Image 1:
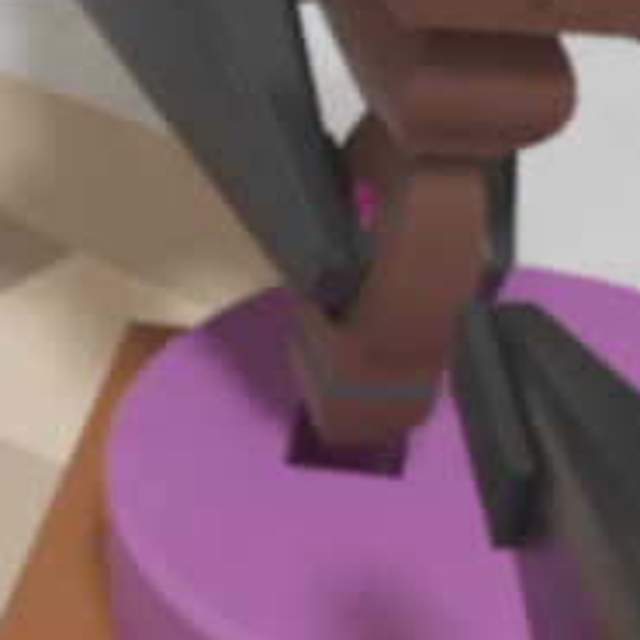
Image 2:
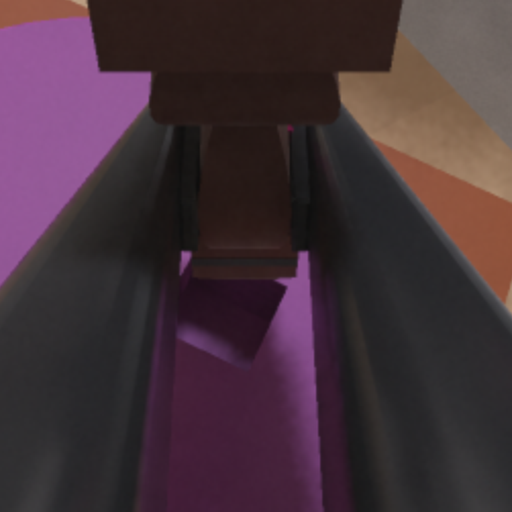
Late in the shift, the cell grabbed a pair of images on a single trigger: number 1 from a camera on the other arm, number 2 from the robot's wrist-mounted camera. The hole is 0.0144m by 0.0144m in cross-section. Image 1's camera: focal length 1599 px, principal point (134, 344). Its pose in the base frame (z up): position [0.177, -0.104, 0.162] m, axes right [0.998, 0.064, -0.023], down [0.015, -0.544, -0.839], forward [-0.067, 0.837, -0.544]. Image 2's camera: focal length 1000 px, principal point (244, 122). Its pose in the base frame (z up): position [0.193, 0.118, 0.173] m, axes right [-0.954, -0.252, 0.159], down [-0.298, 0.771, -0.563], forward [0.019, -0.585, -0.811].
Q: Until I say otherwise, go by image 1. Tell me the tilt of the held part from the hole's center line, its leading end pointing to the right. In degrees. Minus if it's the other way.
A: -9.6

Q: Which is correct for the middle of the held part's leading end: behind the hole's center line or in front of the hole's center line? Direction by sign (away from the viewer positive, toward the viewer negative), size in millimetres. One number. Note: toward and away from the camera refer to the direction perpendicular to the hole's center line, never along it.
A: -5.6

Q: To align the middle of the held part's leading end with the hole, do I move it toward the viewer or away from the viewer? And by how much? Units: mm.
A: away, 5.6 mm

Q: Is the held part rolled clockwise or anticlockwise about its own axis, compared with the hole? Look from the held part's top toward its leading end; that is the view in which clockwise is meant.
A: anticlockwise

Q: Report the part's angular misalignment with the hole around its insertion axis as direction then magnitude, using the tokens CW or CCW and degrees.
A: CCW 23.9

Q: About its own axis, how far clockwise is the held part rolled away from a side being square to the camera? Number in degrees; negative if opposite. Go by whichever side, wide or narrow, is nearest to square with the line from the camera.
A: -26.0
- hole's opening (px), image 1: (349, 437)
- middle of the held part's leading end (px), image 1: (346, 423)
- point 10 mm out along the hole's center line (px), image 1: (353, 370)
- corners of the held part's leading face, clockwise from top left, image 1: (306, 404), (367, 404), (388, 444), (325, 444)
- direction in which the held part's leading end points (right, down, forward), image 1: [-0.14, 0.82, 0.55]
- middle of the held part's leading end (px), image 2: (244, 254)
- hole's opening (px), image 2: (222, 305)
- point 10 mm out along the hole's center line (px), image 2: (233, 274)
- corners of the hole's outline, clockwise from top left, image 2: (198, 243), (288, 286), (248, 372), (153, 325)
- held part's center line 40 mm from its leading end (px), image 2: (244, 66)
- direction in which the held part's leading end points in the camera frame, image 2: [0.00, 0.61, 0.79]
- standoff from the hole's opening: 6.1 mm
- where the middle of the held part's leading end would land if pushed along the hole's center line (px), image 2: (238, 273)
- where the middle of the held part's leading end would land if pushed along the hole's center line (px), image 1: (344, 464)

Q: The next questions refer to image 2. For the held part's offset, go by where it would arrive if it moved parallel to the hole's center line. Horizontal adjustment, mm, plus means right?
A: -0.6 mm

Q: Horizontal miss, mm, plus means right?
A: 0.6 mm
